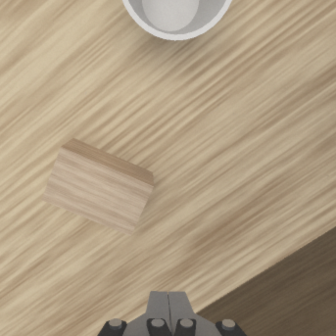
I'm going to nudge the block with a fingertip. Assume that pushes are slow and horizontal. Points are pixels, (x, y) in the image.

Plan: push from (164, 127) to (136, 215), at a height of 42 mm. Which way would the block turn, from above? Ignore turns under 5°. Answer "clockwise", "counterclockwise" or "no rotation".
clockwise
